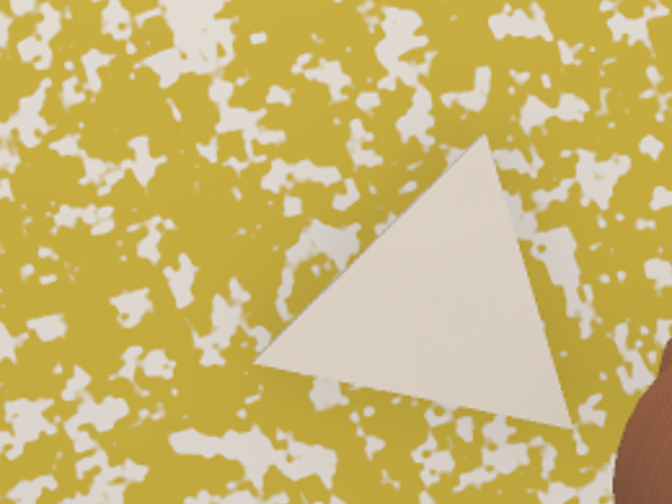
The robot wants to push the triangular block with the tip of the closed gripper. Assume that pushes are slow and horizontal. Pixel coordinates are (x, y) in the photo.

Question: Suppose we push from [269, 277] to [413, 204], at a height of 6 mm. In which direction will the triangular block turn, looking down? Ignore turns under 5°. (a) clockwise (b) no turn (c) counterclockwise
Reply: a
